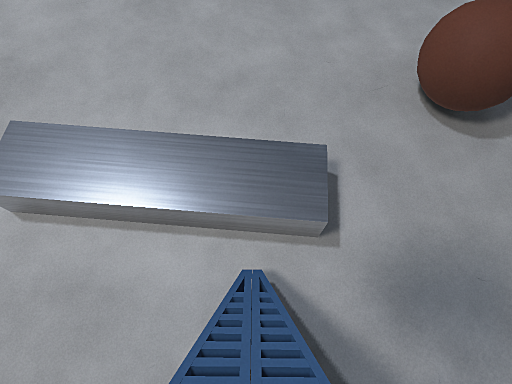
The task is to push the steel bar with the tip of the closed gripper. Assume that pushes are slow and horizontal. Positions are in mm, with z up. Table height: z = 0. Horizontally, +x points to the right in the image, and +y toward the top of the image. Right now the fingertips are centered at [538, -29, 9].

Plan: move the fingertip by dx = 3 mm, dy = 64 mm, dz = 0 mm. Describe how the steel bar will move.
It slides, and turns counterclockwise by about 25° (seen from above).

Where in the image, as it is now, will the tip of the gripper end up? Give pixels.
[257, 169]

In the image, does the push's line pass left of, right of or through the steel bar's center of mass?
Right of it
